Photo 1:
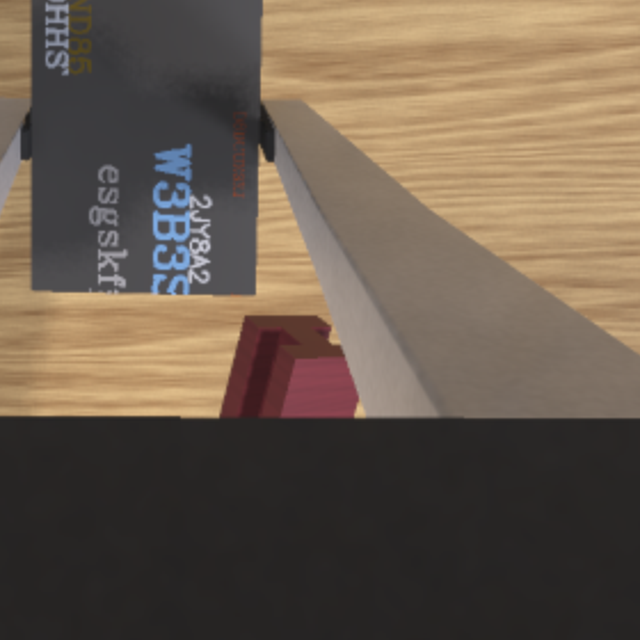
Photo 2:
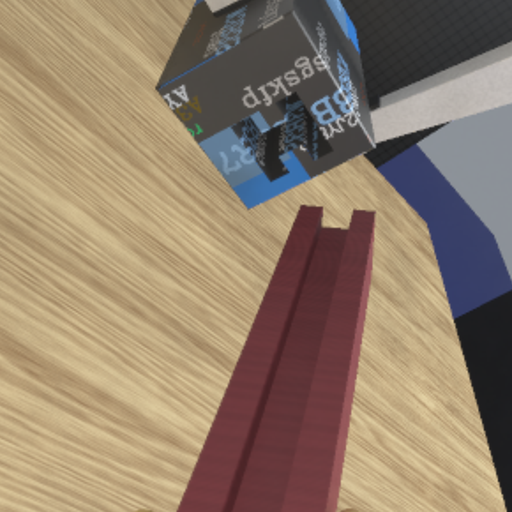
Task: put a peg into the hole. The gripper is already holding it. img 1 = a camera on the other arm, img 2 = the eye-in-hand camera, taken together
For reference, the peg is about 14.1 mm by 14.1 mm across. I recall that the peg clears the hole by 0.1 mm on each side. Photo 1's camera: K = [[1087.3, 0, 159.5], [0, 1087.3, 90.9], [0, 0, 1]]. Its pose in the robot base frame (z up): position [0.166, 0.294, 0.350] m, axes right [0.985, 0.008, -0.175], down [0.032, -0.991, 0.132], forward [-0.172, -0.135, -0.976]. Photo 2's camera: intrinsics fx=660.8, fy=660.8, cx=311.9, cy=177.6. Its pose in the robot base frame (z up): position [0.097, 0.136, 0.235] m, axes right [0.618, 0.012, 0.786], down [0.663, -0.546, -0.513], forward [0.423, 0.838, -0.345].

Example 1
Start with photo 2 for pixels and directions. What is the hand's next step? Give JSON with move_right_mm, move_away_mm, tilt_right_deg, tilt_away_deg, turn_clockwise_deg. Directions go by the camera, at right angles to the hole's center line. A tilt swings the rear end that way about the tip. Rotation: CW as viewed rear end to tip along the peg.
{"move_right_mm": -10.3, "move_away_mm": -16.7, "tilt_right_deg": 10, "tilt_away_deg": 8, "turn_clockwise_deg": -30}
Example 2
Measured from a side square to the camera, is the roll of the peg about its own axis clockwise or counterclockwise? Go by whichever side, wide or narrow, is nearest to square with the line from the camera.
counterclockwise
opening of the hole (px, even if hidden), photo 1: (179, 266)
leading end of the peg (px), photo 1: (306, 335)
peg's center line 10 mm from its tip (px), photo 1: (291, 395)
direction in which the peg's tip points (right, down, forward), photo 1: [0.22, -0.96, -0.19]
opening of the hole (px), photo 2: (282, 138)
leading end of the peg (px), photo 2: (336, 241)
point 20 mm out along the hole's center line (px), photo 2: (278, 197)
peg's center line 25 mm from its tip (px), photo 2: (316, 318)
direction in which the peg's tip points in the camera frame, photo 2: [0.16, -0.40, 0.90]
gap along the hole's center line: 10.2 mm
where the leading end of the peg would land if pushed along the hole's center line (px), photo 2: (334, 210)
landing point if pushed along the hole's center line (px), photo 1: (308, 270)
